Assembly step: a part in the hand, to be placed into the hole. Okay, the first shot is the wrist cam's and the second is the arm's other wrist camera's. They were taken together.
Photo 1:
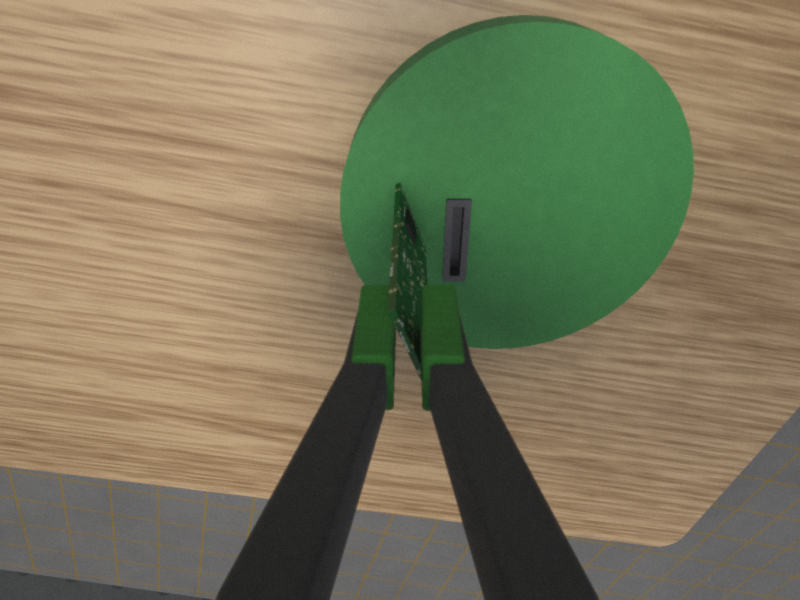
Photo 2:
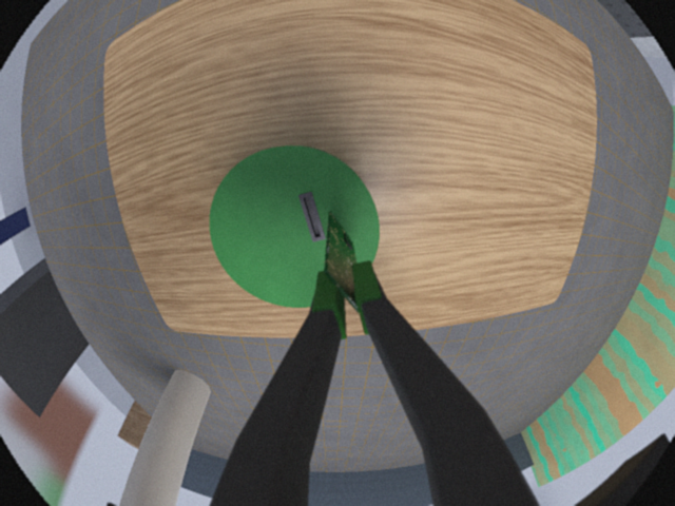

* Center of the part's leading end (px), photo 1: (411, 216)
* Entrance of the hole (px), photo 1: (456, 242)
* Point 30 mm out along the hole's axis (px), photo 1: (464, 294)
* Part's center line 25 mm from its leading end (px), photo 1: (411, 255)
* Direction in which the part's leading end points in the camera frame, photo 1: [0.02, -0.57, 0.82]
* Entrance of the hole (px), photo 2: (312, 217)
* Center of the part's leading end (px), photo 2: (341, 227)
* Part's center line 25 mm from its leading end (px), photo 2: (342, 245)
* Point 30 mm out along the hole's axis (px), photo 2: (306, 238)
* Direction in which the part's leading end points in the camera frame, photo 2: [-0.01, -0.45, 0.89]
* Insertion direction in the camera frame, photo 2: [-0.01, -0.45, 0.89]
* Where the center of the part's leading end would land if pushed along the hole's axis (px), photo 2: (341, 226)
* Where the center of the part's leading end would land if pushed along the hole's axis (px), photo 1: (411, 215)
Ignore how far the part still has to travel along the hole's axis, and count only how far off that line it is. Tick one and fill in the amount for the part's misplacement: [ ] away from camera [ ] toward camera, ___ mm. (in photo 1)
Toward camera, 11.2 mm
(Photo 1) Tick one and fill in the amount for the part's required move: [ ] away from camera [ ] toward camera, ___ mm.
Away from camera, 11.2 mm
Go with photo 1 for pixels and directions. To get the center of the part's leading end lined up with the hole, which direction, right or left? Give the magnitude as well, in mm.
13.7 mm right
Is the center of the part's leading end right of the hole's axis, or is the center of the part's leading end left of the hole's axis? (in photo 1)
Left
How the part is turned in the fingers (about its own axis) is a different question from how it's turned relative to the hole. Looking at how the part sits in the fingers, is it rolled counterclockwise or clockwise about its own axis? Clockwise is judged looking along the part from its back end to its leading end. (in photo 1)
Counterclockwise
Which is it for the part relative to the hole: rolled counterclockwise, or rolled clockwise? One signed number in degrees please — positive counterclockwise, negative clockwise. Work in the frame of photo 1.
+20
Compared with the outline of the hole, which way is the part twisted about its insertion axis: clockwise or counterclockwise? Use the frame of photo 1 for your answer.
It's twisted counterclockwise.
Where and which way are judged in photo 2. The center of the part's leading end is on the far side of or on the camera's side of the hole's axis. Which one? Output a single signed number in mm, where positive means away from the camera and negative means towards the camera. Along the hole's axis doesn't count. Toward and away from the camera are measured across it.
+4.0
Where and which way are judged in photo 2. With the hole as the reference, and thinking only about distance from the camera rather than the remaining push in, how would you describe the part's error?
Further from the camera than the target
